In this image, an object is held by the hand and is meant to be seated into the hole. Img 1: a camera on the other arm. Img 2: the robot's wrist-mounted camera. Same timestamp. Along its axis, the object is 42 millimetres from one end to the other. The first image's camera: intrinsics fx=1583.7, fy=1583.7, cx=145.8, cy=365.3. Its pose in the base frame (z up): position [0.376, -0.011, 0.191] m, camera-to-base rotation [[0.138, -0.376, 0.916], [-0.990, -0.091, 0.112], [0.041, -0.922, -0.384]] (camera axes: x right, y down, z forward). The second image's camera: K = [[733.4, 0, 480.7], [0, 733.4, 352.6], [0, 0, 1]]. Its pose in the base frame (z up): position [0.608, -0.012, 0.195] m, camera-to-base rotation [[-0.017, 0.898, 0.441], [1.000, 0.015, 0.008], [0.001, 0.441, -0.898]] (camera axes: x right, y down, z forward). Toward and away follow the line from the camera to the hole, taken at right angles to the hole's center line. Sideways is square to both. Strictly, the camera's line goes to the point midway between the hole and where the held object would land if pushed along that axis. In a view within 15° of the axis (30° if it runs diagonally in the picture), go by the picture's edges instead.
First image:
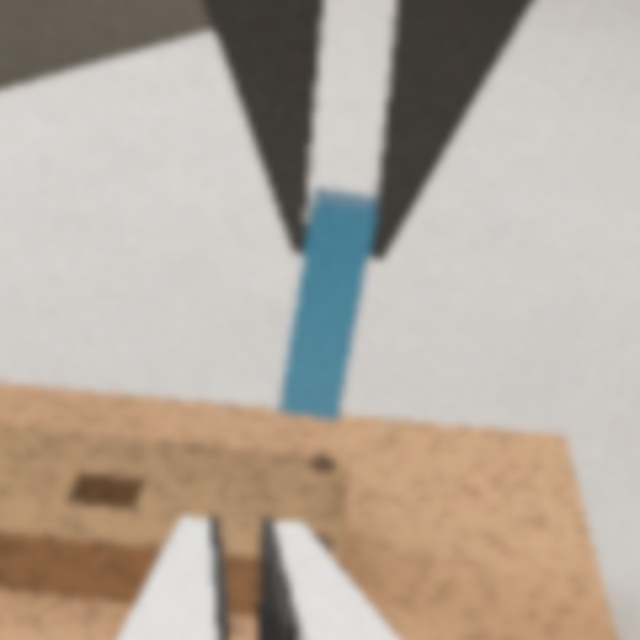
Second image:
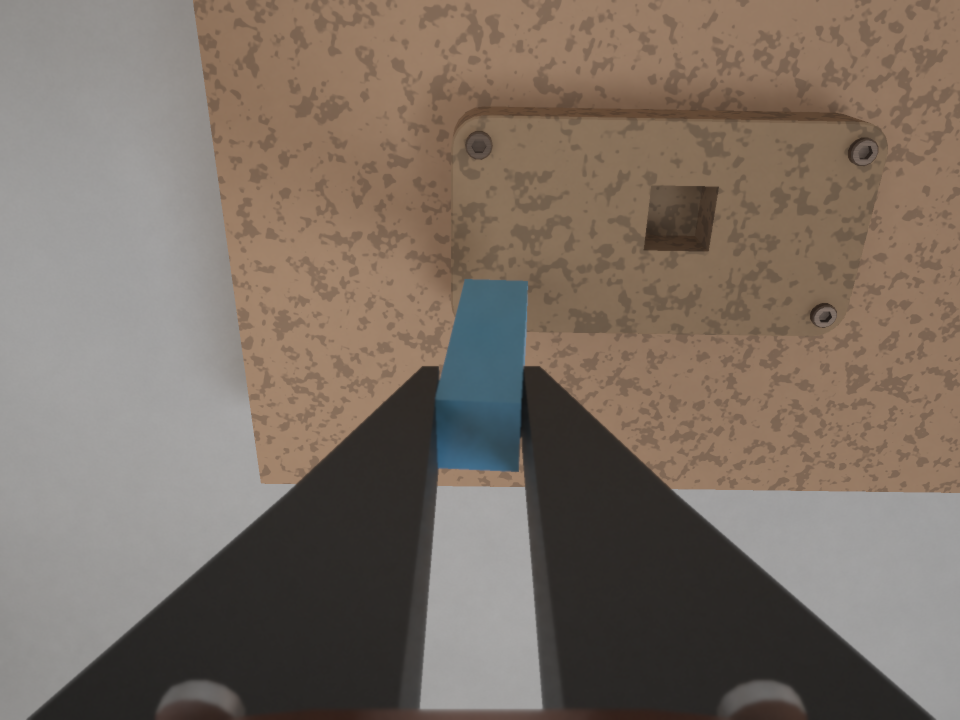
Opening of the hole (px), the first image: (105, 491)
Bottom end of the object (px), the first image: (308, 405)
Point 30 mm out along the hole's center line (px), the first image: (110, 349)
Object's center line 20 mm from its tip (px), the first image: (325, 310)
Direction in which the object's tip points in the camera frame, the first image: [-0.13, 0.93, 0.34]
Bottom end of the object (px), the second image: (496, 308)
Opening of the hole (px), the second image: (680, 219)
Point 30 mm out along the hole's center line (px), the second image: (724, 268)
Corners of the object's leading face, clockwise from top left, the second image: (464, 279), (528, 280), (526, 337), (465, 334)
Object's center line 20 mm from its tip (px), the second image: (488, 359)
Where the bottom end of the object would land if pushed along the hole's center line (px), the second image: (494, 279)
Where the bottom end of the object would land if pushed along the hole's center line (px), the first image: (302, 479)

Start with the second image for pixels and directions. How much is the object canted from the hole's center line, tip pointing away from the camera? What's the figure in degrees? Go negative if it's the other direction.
-1

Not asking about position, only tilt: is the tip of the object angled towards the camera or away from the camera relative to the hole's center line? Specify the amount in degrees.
Towards, 1°

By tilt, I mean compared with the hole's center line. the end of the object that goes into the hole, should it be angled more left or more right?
left

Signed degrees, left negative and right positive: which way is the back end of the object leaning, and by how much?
-5°
